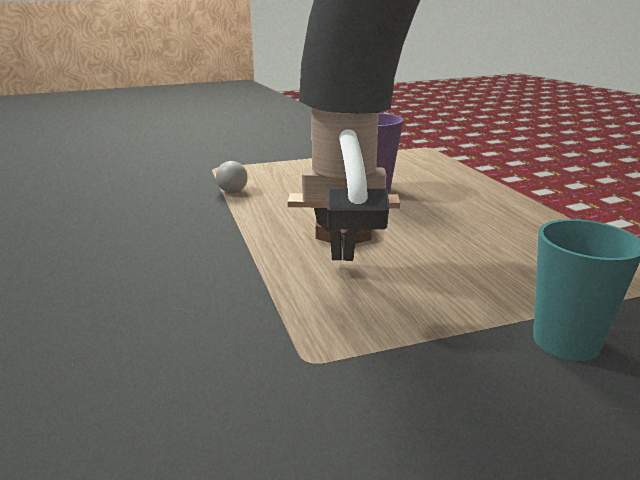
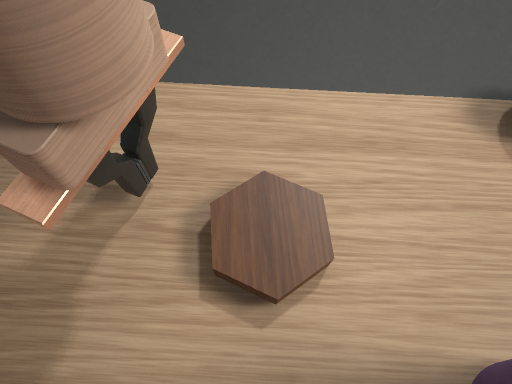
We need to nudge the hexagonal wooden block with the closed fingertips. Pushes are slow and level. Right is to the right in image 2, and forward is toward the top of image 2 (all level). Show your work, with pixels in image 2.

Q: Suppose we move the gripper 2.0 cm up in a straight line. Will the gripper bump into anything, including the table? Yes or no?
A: Path of the gripper's tip: [141, 179] to [130, 160]
Height above the table: 0.8 cm to 2.9 cm
Nothing is in the way.
Answer: No
